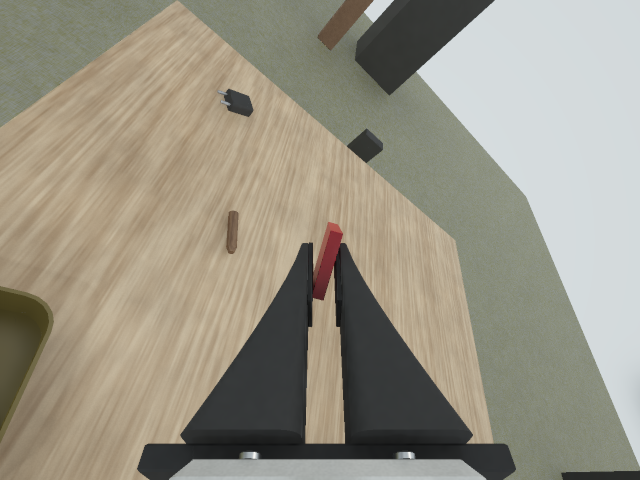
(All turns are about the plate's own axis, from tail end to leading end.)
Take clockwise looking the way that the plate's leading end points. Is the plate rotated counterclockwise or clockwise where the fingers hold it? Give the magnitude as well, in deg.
Clockwise, 15.9 deg

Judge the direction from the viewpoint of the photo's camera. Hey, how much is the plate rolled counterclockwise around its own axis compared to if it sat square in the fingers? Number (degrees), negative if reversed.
-15.9

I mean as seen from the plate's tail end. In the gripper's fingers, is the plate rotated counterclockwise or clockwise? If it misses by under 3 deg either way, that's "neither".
Clockwise
